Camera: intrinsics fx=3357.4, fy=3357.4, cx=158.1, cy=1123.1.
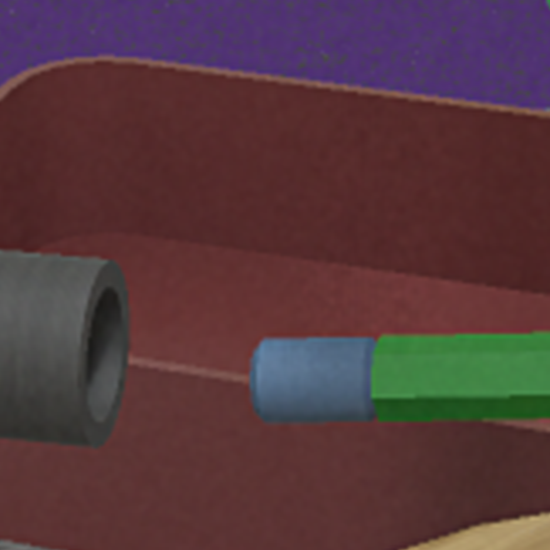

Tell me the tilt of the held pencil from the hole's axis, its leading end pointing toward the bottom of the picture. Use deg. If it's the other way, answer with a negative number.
+6
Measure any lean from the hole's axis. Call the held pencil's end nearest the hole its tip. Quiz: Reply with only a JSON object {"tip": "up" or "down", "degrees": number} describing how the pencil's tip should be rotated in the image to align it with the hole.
{"tip": "up", "degrees": 6}
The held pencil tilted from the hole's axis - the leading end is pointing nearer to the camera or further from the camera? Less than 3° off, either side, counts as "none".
none
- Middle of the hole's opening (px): [104, 354]
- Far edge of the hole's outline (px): [121, 356]
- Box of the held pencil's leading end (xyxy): [250, 348, 265, 415]
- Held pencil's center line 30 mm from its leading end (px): [507, 376]
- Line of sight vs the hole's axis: 74°
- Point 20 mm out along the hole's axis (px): [265, 369]
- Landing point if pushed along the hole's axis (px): [105, 367]
